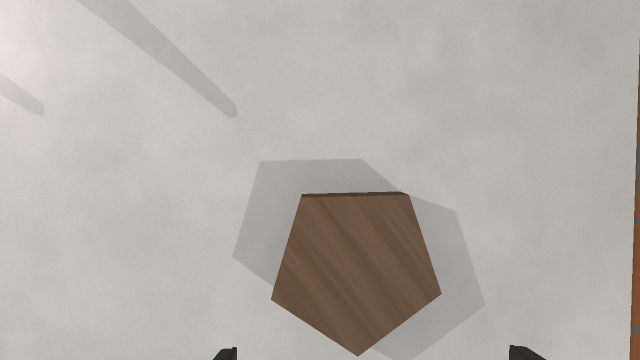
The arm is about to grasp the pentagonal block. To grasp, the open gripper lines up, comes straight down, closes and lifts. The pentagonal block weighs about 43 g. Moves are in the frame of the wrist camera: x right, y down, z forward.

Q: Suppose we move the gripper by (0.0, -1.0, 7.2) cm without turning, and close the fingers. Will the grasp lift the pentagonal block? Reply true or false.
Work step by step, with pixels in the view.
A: Open fingertips: (270, 264) and (435, 264)
Their height above the table: 0.5 cm
Way in: clear.
The fingers overlap it by 1.1 cm from their tips.
Width at the pads: 7.4 cm
Once gripped, the pads press on it about 20° from head-on.
Weight: about 43 g
Center of mass: (354, 264), 0.1 cm horizontally from the middle of where it's gripped
The pads can hold that.
Answer: true

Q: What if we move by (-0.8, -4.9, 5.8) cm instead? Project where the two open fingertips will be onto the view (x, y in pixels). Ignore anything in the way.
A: (247, 186) and (426, 187)

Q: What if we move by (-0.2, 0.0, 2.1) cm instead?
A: (243, 327) and (472, 325)

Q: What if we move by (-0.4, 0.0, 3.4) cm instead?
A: (247, 313) and (454, 312)
